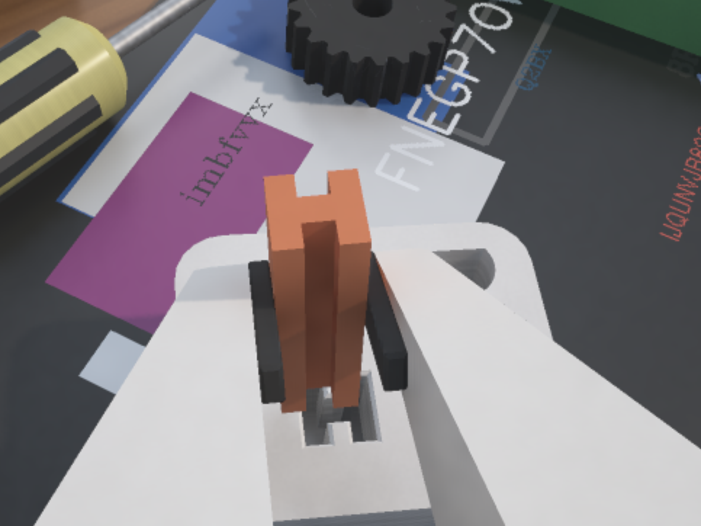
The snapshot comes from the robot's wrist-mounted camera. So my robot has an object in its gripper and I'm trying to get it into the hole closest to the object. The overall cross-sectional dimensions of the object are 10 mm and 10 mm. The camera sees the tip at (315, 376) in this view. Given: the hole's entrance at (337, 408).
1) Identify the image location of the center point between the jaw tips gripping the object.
(311, 271)

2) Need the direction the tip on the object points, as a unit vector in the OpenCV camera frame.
[0.01, 0.56, 0.83]

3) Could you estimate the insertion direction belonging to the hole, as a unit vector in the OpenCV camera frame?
[-0.06, 0.49, 0.87]

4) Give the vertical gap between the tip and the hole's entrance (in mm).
11.2 mm

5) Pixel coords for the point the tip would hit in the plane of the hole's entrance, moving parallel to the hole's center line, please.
(309, 410)

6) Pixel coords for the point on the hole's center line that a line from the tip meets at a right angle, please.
(345, 374)

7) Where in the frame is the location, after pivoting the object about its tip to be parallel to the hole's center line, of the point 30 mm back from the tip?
(336, 251)

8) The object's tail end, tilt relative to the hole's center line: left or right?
left

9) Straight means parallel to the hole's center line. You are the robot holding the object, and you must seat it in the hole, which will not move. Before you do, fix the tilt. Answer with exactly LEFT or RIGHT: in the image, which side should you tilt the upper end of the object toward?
RIGHT

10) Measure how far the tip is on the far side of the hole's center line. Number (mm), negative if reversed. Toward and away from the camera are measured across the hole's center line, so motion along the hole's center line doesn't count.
-1.2

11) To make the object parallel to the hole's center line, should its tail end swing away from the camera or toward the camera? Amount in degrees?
toward, 4 degrees

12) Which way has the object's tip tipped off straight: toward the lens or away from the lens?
Toward the lens, by 4°.

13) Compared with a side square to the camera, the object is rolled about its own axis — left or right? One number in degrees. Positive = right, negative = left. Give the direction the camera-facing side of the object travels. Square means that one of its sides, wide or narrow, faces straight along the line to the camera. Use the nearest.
7
